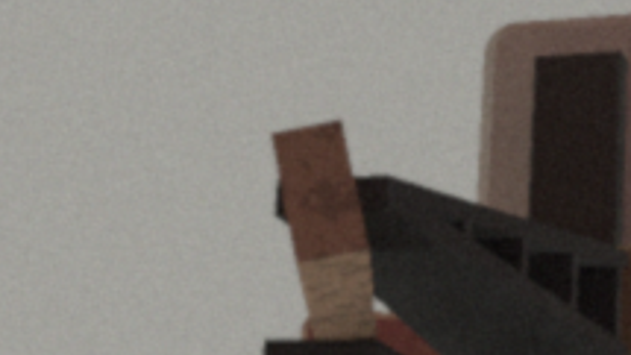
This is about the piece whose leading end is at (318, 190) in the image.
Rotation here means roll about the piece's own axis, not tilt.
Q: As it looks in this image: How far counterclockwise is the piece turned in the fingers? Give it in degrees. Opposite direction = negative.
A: 15
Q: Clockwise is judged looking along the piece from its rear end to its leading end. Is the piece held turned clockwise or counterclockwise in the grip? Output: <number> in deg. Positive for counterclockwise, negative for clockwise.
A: -15
